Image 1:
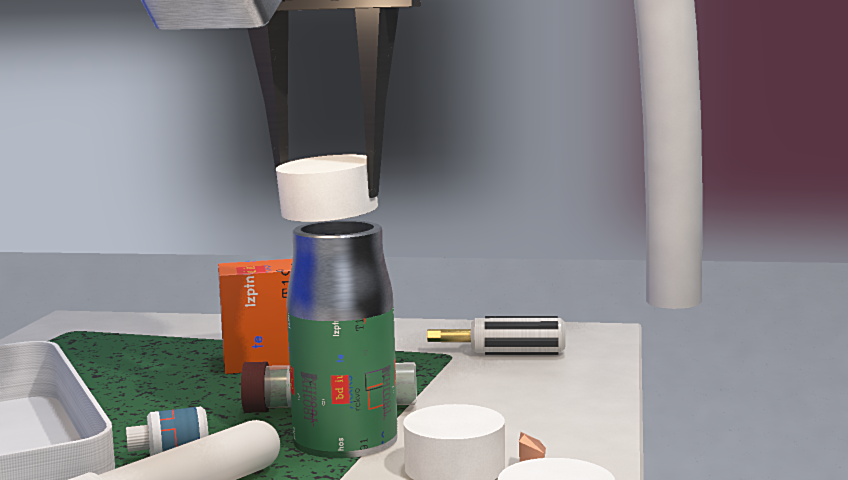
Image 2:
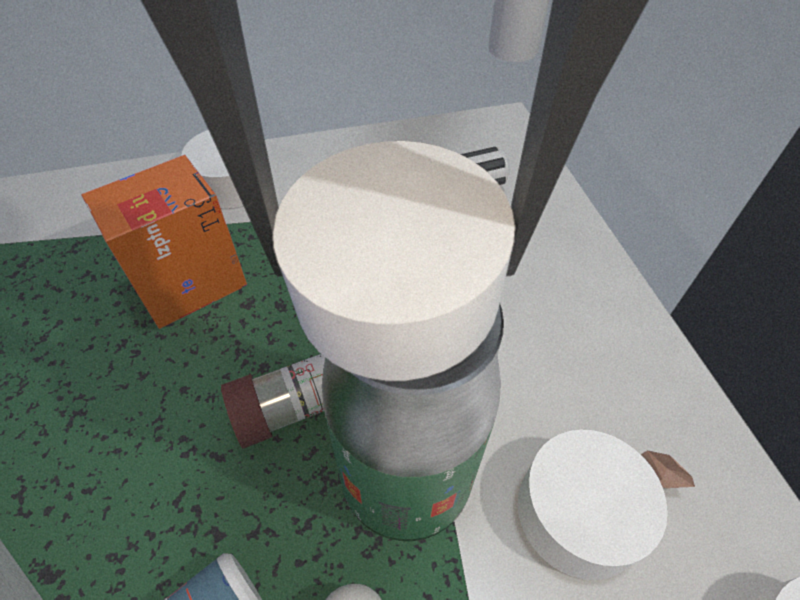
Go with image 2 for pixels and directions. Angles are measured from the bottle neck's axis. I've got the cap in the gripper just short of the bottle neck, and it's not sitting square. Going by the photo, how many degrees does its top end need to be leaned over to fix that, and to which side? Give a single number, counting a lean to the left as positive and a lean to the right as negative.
-2°

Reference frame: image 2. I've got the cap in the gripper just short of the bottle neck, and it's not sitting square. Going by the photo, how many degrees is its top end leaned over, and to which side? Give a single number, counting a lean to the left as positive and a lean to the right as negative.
2°

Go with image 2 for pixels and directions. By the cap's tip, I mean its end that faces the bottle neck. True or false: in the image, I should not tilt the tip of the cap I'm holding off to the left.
False

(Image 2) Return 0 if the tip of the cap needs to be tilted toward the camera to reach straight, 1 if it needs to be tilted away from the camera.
0

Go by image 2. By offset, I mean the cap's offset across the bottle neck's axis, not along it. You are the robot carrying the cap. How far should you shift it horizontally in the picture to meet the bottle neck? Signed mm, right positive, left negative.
+5.0 mm

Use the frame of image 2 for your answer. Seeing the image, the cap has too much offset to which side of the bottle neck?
The left

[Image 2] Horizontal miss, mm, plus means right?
-5.0 mm

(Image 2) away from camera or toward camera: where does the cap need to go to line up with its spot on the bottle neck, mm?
toward camera, 1.0 mm

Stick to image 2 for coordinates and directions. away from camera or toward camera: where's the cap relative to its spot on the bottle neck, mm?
away from camera, 1.0 mm

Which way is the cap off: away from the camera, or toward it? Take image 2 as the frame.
away
